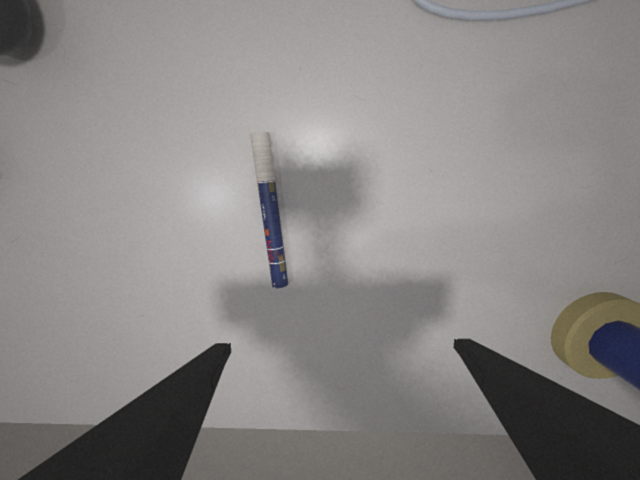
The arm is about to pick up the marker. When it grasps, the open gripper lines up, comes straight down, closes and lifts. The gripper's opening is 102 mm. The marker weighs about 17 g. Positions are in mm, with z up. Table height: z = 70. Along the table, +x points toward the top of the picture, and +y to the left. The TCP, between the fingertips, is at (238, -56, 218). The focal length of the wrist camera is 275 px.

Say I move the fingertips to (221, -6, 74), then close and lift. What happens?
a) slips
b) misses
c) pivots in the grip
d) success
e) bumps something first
d

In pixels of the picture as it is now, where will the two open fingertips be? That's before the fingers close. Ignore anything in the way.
(225, 272) and (329, 270)

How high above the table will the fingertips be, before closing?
4 mm

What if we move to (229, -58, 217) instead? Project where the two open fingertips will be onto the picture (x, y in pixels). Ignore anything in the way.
(238, 363) and (454, 359)

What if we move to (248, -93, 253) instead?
(310, 384) and (621, 378)

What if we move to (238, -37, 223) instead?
(183, 353) and (414, 349)

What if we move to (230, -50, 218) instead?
(220, 362) and (439, 358)
